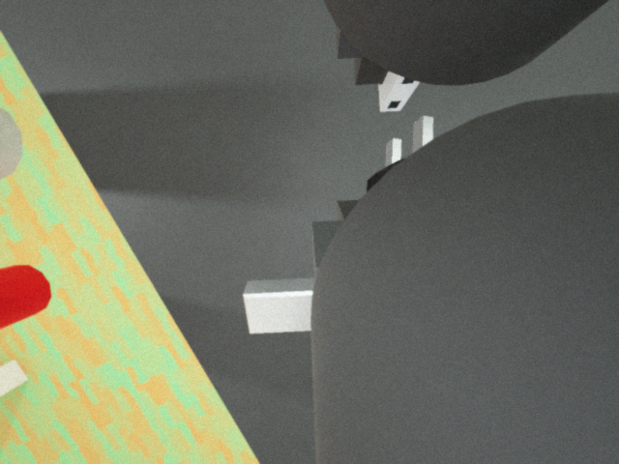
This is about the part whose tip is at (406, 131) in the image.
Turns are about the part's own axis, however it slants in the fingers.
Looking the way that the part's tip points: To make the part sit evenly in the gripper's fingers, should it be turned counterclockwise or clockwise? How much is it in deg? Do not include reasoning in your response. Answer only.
counterclockwise, 11°
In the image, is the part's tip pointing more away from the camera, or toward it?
away
